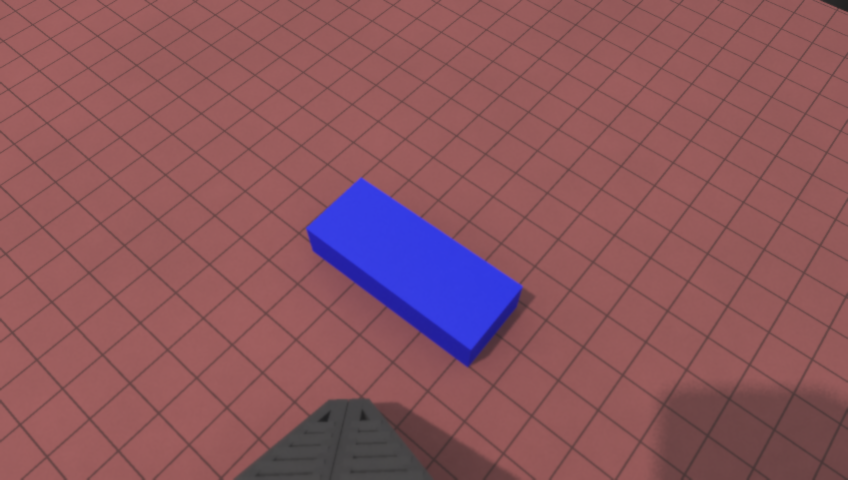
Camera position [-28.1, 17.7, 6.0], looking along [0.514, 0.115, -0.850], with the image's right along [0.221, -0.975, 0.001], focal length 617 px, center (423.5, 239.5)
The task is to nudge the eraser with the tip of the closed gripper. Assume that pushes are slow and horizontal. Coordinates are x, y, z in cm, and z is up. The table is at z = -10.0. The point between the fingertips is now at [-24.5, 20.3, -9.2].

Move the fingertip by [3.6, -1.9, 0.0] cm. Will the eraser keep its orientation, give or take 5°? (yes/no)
no

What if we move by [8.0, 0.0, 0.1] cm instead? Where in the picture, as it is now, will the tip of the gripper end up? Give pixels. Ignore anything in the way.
[423, 170]

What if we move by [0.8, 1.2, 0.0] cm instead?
[314, 384]

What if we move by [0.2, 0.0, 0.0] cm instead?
[352, 420]
